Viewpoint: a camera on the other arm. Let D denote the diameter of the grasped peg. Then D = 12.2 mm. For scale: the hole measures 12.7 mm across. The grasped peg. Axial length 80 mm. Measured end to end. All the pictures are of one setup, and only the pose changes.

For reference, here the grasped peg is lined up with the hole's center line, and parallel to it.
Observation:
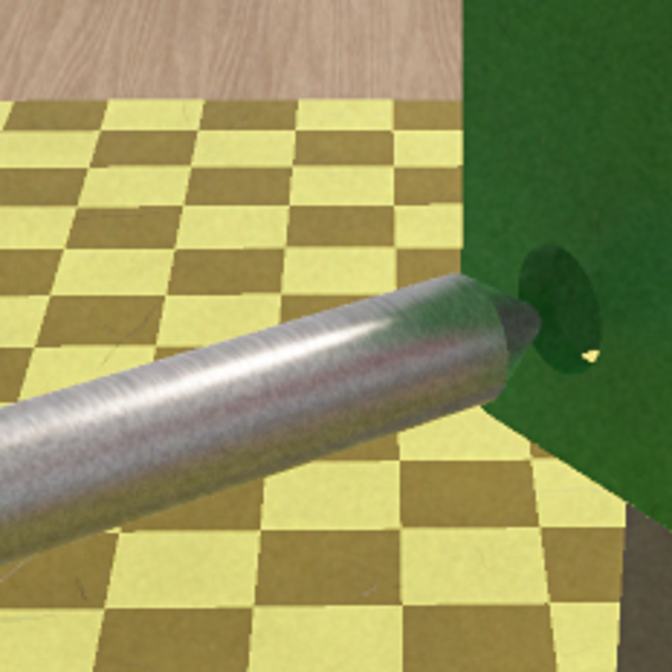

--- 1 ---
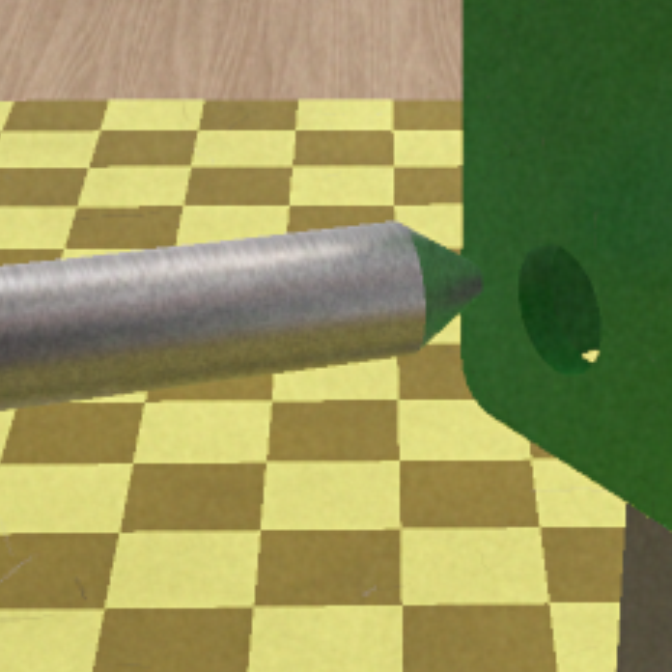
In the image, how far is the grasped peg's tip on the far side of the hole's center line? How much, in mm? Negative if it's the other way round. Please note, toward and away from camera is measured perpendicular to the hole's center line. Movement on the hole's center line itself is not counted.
1.5
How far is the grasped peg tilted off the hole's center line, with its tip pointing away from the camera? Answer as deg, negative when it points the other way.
-13.1
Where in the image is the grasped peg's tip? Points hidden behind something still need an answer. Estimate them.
x=477, y=279
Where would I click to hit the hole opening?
x=558, y=310
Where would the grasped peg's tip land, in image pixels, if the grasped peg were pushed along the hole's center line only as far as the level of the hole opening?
x=535, y=262
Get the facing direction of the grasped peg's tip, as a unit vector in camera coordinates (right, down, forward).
[0.93, -0.19, 0.31]

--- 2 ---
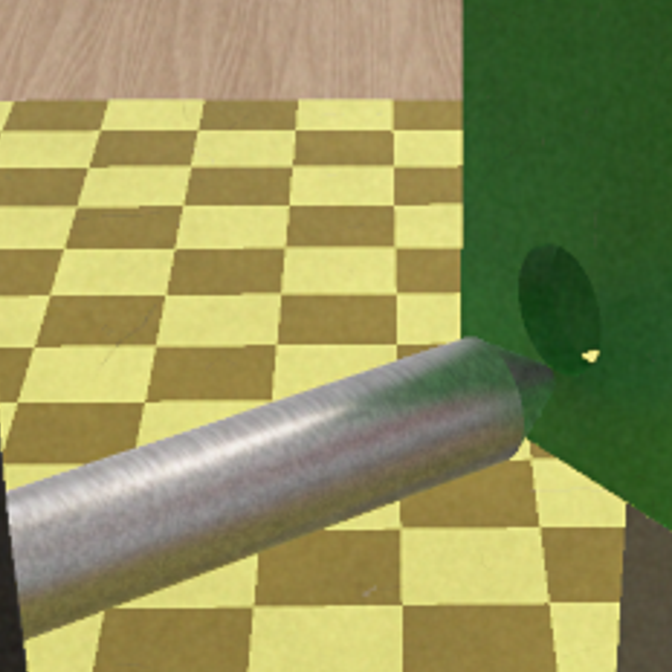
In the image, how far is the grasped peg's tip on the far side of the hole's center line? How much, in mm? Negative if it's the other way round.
3.2
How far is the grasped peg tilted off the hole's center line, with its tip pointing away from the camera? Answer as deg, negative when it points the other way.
-1.0
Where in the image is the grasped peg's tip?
x=545, y=378
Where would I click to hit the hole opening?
x=558, y=310
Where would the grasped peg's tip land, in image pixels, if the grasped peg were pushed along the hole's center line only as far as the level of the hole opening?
x=558, y=374
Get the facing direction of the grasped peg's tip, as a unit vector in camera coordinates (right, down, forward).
[0.80, -0.37, 0.47]

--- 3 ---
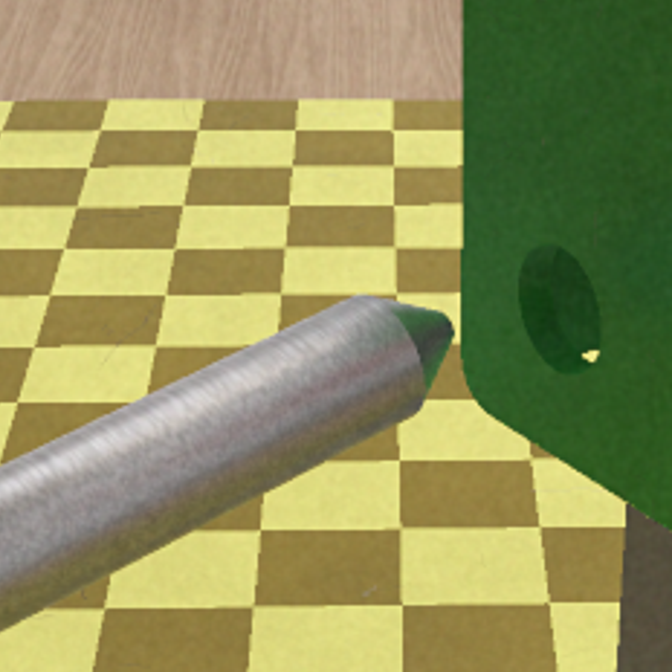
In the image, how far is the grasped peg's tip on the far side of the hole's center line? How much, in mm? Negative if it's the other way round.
3.7
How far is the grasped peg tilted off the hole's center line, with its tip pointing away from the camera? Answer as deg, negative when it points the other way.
-0.8
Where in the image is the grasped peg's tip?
x=444, y=326
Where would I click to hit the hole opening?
x=558, y=310
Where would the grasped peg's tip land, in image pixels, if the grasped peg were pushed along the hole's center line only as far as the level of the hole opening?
x=532, y=298
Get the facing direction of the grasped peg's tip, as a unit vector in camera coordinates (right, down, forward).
[0.76, -0.48, 0.44]
